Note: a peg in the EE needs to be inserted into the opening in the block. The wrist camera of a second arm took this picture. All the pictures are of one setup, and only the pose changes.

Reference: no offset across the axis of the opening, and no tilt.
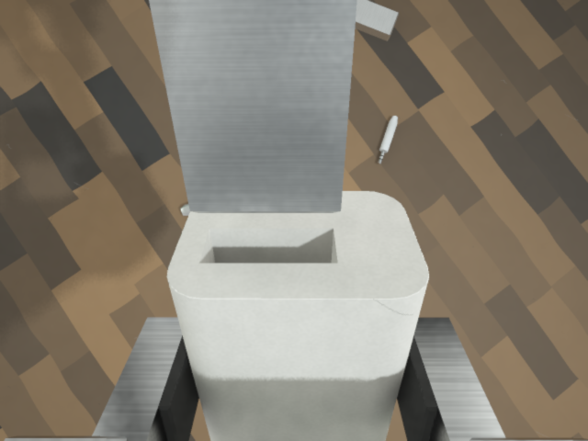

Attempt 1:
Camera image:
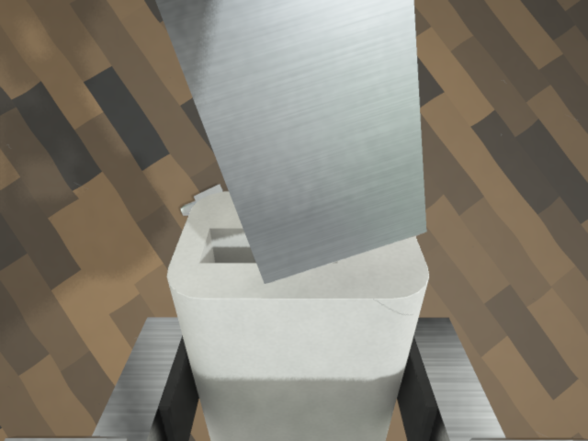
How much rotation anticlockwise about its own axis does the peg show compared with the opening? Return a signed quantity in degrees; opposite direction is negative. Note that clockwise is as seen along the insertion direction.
12
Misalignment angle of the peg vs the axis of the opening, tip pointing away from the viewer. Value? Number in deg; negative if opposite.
-1
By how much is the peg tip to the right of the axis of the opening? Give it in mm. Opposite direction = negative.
12.5
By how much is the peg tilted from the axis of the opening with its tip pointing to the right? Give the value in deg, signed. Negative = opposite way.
13
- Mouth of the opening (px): (269, 244)

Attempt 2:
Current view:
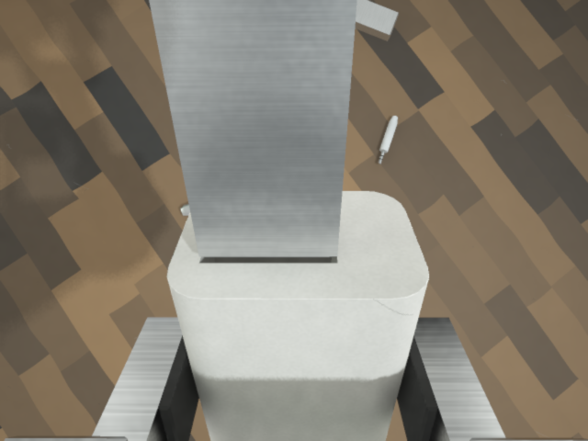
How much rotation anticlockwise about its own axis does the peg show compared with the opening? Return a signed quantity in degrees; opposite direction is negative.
0
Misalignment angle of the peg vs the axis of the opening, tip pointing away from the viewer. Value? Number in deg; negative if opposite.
0
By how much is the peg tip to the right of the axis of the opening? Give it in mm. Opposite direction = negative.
0.0
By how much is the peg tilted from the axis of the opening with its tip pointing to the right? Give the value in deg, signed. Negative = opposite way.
0
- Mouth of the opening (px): (269, 244)

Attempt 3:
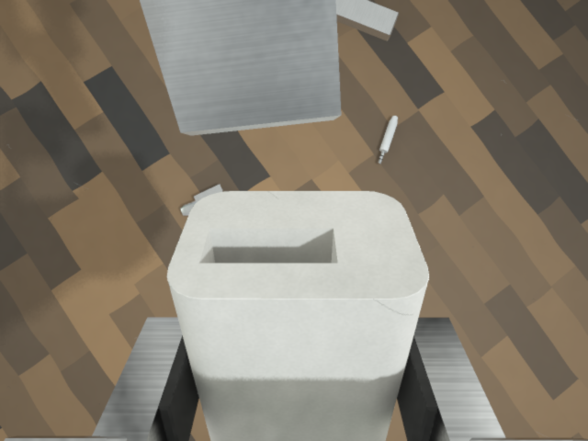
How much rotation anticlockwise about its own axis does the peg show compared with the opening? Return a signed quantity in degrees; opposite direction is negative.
0
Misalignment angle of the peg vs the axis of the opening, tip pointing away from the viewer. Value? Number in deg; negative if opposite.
0
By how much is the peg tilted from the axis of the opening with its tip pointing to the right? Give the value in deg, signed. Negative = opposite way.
6
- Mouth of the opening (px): (269, 244)

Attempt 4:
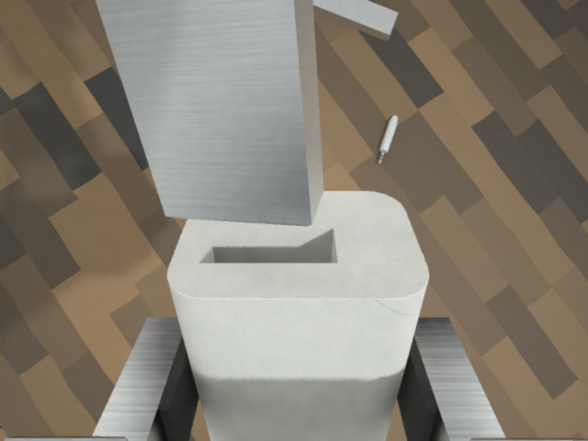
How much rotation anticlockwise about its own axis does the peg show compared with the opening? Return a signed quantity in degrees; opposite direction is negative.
-13
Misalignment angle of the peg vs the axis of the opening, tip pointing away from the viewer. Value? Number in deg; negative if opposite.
-3
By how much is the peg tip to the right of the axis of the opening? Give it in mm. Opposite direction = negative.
-3.9
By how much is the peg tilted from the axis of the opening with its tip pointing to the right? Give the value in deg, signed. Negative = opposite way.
5
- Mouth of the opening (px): (269, 244)

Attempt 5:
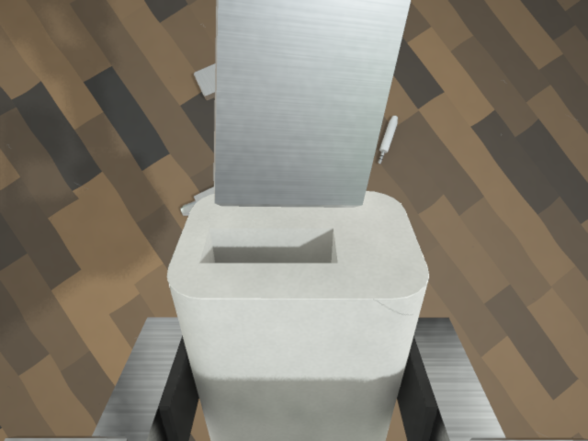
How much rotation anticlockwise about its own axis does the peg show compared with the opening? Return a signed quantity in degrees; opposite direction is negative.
11
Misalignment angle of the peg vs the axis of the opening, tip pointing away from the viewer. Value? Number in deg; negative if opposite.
-5
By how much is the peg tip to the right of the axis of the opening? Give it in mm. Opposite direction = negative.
3.5
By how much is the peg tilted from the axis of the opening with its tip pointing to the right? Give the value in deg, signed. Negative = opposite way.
-7
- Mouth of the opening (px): (269, 244)

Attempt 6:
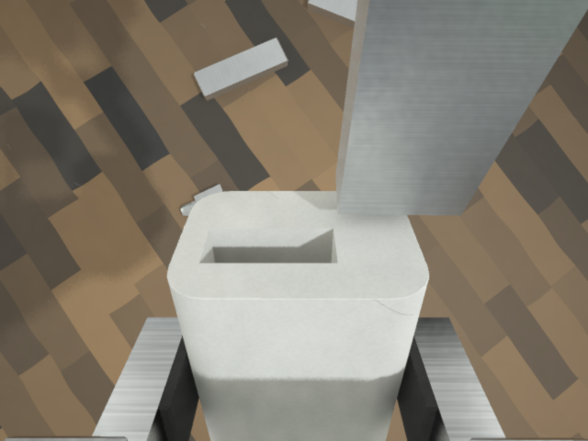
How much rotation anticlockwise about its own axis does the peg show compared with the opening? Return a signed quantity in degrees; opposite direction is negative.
-1
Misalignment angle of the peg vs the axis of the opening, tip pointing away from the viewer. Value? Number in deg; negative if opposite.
20
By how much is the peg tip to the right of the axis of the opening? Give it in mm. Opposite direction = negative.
26.1
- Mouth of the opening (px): (269, 244)

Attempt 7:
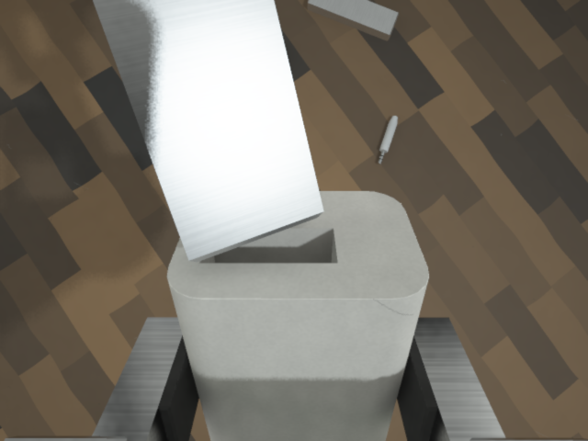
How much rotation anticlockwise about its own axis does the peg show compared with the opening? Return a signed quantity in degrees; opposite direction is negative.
23
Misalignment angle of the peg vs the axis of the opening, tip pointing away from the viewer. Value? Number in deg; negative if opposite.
-18
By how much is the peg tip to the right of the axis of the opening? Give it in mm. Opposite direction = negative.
-3.1
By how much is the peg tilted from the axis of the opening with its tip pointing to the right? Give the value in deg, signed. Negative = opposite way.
12
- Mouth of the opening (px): (269, 244)
